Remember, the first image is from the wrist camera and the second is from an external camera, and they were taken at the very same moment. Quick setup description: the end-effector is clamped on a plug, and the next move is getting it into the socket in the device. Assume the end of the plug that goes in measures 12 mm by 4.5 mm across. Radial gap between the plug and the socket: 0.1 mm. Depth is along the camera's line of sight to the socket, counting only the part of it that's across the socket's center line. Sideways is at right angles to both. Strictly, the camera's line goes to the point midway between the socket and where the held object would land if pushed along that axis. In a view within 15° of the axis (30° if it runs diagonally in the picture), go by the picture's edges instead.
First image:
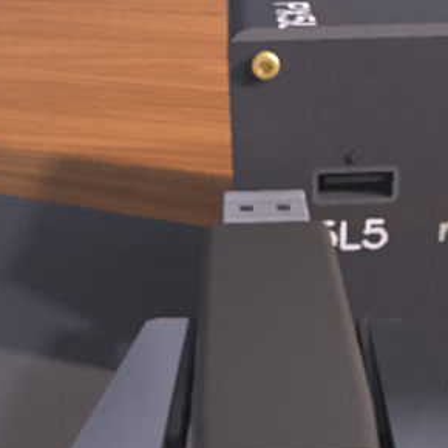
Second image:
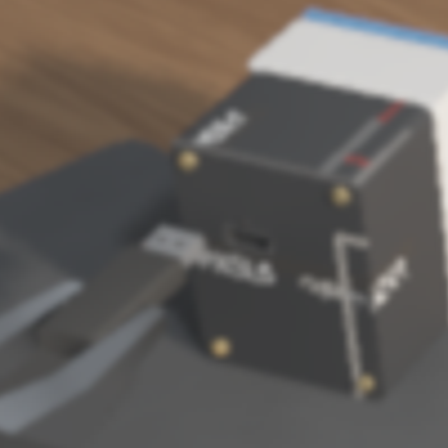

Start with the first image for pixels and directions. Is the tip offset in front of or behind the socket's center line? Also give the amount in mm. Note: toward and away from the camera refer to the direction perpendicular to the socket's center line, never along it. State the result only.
In front, 3.7 mm
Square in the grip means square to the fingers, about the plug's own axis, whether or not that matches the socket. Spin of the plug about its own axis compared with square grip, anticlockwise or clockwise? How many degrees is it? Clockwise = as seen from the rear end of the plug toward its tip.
0 degrees
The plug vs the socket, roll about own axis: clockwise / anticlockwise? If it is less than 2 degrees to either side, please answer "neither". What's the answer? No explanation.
neither
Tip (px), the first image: [263, 203]
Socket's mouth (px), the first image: [355, 185]
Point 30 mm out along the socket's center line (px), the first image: [393, 293]
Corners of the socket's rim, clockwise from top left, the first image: [317, 173], [394, 170], [392, 197], [317, 200]
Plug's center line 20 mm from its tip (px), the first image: [269, 277]
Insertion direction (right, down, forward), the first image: [-0.06, -0.42, 0.90]
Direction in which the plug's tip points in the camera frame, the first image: [-0.06, -0.42, 0.90]
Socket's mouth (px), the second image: [248, 240]
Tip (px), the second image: [183, 238]
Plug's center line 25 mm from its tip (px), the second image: [129, 288]
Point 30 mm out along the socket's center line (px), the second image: [184, 301]
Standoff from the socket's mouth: 6.4 mm
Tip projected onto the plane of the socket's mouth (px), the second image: [197, 225]
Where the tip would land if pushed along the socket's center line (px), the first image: [262, 184]
